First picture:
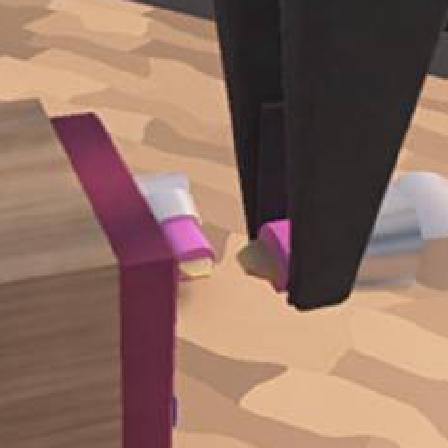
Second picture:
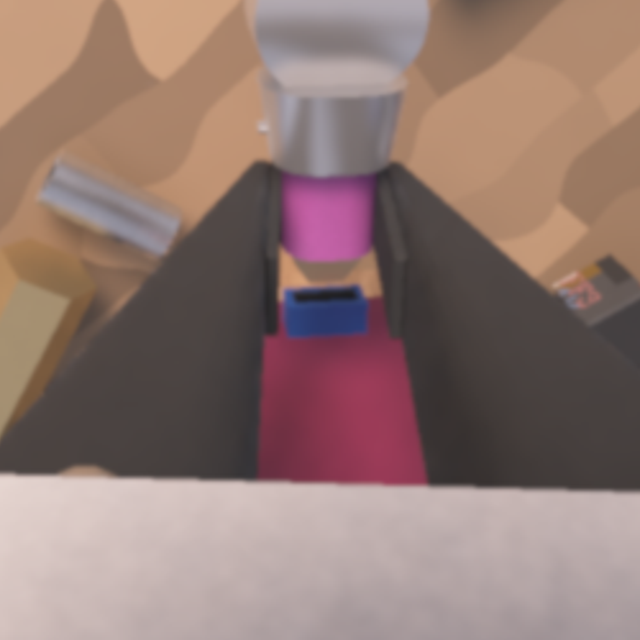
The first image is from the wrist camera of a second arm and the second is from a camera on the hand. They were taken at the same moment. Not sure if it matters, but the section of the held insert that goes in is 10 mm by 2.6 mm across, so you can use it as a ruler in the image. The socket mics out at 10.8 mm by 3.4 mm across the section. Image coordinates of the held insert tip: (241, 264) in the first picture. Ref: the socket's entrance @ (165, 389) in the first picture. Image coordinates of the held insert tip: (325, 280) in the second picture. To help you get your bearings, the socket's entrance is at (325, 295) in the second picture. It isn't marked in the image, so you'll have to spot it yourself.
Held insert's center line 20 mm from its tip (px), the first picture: (337, 247)
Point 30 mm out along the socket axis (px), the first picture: (302, 360)
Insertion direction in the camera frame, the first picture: [-0.95, 0.20, -0.26]
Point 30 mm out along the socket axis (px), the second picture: (329, 139)
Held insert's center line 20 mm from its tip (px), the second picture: (328, 157)
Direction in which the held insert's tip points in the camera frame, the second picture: [0.00, 0.94, 0.33]
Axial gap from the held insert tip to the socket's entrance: 16.1 mm
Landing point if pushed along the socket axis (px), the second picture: (322, 371)
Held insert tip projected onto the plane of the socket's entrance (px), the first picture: (160, 278)

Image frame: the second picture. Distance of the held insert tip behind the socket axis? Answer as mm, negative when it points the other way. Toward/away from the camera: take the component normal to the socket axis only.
-24.3

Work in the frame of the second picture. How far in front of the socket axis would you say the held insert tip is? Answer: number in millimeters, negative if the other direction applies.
+24.3

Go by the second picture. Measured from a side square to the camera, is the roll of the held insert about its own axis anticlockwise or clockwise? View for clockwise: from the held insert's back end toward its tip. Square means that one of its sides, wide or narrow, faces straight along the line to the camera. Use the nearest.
Anticlockwise

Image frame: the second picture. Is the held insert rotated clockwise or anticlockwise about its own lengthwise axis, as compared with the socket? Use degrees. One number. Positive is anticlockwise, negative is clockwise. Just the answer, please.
0

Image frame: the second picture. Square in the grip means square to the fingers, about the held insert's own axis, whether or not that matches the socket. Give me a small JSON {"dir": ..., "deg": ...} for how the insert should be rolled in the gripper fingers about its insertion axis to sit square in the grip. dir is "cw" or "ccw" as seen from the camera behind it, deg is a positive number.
{"dir": "cw", "deg": 9}

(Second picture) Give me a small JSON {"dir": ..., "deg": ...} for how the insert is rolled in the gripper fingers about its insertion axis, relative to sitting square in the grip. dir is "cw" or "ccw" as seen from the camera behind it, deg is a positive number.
{"dir": "ccw", "deg": 9}

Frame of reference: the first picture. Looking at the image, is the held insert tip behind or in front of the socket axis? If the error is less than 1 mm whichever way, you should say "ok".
In front
